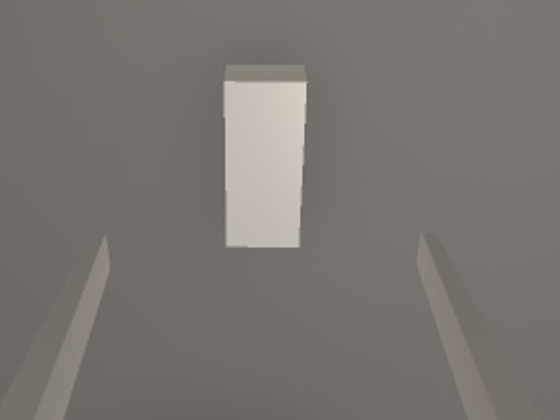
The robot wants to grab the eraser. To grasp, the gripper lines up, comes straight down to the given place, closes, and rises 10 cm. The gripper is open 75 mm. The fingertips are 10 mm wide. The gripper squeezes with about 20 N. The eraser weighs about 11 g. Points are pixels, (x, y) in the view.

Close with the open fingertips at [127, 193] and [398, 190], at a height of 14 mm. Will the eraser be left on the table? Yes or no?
Yes
